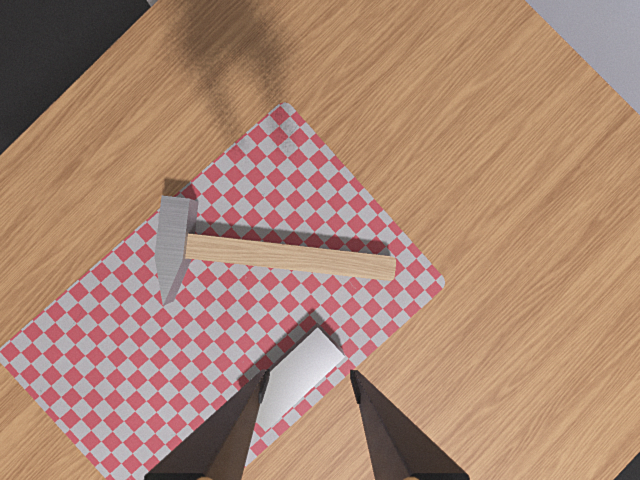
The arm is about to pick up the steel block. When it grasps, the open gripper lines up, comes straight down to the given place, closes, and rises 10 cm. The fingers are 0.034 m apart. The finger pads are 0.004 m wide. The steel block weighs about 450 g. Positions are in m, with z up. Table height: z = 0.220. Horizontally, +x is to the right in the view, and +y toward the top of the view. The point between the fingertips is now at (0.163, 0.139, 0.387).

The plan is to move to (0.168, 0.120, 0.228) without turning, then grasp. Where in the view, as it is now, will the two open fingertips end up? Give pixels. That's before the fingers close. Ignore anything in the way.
(297, 327) and (336, 327)

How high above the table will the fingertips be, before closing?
0.008 m

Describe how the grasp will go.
It slips out as the fingers close.
